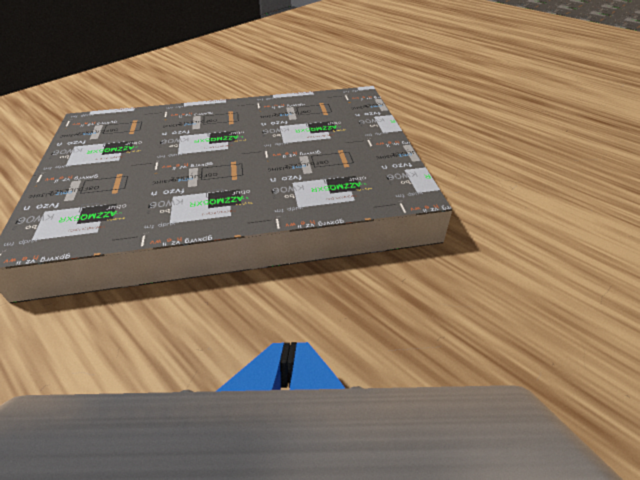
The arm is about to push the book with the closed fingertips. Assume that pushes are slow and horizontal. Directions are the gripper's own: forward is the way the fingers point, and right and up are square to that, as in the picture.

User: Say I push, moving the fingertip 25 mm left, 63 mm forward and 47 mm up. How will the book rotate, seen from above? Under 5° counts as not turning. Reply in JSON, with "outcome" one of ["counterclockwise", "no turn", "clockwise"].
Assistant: {"outcome": "no turn"}
